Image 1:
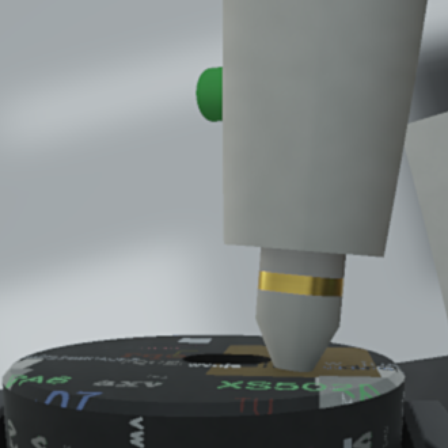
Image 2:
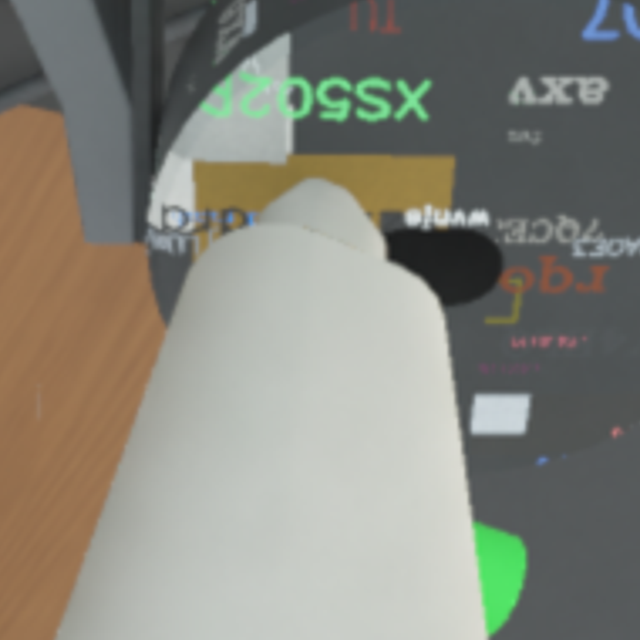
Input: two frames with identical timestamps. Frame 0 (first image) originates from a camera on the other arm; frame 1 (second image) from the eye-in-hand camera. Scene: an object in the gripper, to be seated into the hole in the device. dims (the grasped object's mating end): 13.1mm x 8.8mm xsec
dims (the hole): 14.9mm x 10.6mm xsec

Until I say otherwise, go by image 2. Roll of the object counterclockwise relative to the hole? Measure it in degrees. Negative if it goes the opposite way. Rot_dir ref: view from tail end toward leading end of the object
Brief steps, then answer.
Across its leading end, its midline runs from (296, 186) to (351, 210)
Matched to the hole, that would run from (293, 196) to (354, 200)
So it's rolled about 25° clockwise
=> -25

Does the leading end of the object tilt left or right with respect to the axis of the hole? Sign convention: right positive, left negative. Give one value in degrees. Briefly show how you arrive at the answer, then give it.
Leading end at (323, 198)
50 mm back along its center line: (283, 588)
If it were straight, that would be at (326, 591)
The difference has a component of 42.1 px left
At about 13.31 px/mm, that's 42.1 / 13.31 = 3.2 mm
Its tail end leans asin(3.2 / 50) = 4° that way, so its leading end points right
=> +4

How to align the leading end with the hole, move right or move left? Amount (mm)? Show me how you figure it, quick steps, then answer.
Leading end at (323, 198), hole at (431, 267)
Gap along the axis ≈ 0.3 mm
Pushed straight in, it lands at (323, 196)
Its miss has a component of 103.5 px left
Scale that way ≈ 9.96 px/mm
Offset = 103.5 / 9.96 = 10.4 mm
=> Right, 10.4 mm

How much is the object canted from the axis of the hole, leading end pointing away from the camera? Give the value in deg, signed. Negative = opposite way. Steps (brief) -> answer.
If it were straight, the object would be seen about 37° from end-on
It's seen about 37° from end-on
Its tail end leans 37 - 37 = 0°
=> 0

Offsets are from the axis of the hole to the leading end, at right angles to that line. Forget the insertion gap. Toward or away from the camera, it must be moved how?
Away from the camera

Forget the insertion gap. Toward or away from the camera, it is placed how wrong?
Too much toward the camera
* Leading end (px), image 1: (293, 368)
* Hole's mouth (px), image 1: (226, 358)
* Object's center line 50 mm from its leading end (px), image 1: (320, 40)
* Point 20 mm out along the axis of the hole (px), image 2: (443, 402)
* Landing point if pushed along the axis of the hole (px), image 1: (293, 370)
